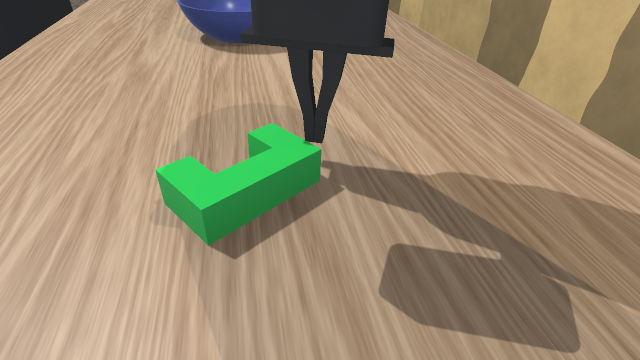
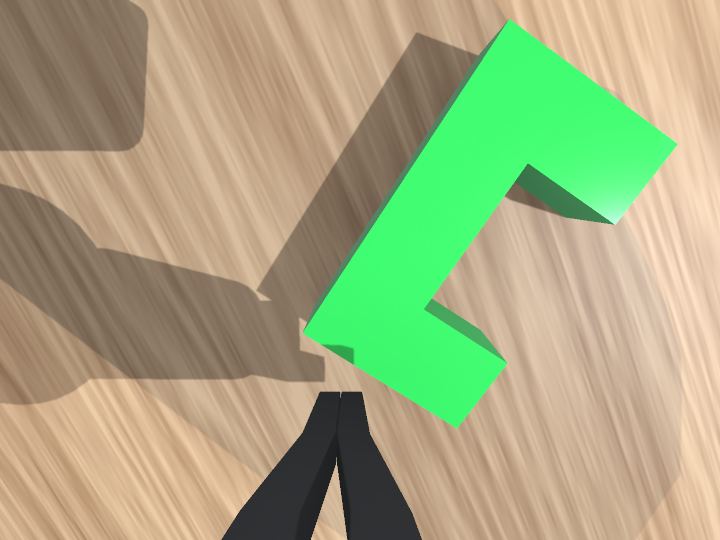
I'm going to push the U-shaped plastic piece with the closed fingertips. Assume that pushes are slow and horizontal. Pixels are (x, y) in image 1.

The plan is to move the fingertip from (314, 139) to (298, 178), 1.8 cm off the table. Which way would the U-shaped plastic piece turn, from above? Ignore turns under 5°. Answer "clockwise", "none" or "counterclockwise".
clockwise
